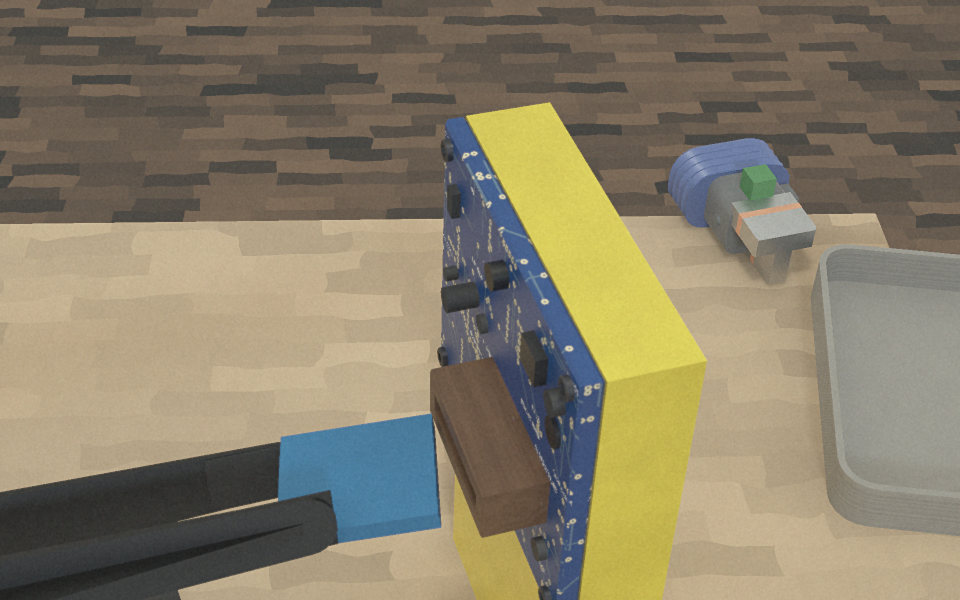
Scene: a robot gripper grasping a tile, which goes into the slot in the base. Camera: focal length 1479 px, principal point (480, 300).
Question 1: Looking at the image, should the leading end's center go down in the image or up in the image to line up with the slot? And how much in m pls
0.0031 m up

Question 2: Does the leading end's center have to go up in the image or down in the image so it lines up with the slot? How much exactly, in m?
0.0031 m up
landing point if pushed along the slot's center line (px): (454, 464)
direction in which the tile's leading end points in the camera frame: [0.99, -0.16, -0.04]

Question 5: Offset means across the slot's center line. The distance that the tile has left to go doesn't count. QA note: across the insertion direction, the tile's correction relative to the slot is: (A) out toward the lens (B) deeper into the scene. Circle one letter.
A

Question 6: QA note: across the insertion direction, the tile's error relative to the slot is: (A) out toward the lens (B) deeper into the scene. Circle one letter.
B

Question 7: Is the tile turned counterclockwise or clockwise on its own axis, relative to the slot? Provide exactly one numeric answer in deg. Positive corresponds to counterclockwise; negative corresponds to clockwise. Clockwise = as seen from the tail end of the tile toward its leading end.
3
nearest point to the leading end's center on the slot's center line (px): (436, 455)
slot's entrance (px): (454, 451)
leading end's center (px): (436, 468)

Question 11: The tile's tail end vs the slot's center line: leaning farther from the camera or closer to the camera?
farther

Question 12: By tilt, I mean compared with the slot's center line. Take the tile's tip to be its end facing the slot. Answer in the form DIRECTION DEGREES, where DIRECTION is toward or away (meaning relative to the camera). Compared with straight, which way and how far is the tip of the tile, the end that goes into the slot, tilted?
toward 16
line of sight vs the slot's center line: 78°
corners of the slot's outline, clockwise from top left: (434, 394), (476, 495), (475, 511), (434, 410)

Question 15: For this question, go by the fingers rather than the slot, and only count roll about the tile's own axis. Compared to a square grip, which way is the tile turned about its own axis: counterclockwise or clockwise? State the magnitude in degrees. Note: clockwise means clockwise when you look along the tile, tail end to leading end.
22° clockwise
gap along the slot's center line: 0.0045 m

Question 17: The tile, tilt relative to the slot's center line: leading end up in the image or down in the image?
down

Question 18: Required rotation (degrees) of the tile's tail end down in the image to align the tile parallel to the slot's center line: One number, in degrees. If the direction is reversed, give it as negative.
4
